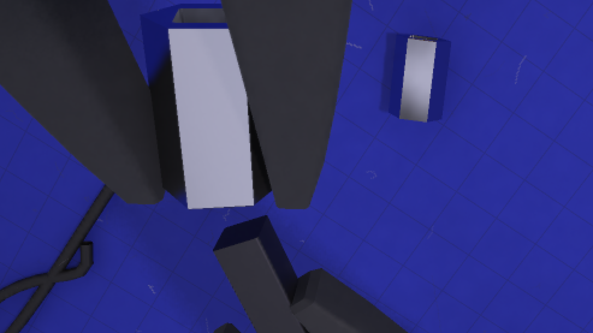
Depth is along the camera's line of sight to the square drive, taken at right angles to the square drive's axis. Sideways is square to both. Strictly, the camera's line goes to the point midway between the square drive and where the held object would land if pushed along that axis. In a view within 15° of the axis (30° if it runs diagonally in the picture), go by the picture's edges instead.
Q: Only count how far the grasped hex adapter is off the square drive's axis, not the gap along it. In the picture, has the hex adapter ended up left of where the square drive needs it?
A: No
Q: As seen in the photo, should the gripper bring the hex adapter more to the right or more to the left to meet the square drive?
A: It should bring it more to the left.
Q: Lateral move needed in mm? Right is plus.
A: -1.6 mm
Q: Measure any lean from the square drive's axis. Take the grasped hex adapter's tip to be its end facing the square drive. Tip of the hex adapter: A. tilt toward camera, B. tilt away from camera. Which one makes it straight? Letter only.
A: A
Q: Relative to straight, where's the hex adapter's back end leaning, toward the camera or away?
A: It's leaning toward the camera.
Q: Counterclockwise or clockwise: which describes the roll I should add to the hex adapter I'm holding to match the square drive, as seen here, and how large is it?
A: Clockwise, 11°.
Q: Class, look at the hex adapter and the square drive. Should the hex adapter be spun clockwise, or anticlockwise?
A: clockwise
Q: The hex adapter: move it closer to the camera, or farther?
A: Farther
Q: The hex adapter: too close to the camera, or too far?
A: Too close
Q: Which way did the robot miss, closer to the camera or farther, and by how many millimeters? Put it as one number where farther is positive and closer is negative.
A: -20.2 mm
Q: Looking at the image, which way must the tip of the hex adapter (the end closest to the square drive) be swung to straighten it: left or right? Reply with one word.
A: right
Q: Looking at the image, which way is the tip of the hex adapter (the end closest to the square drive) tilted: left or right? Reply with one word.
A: left
